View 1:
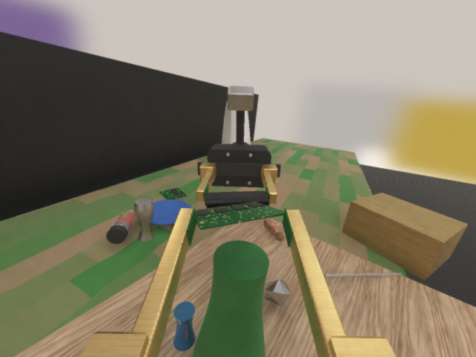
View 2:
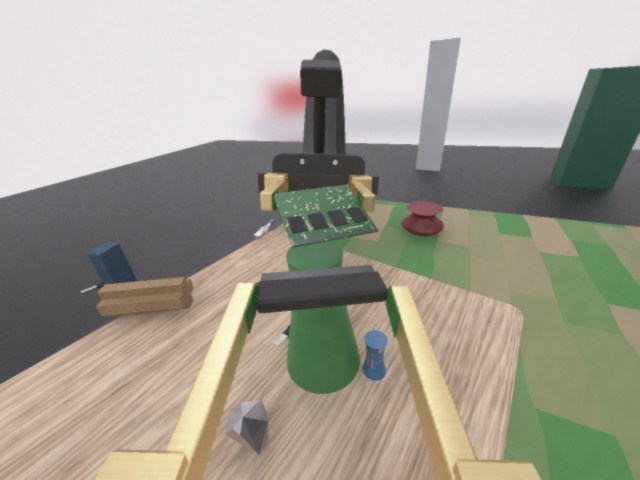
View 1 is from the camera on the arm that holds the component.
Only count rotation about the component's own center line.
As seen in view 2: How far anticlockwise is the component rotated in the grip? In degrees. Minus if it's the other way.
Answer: -5
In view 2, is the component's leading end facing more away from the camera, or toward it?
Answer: Toward
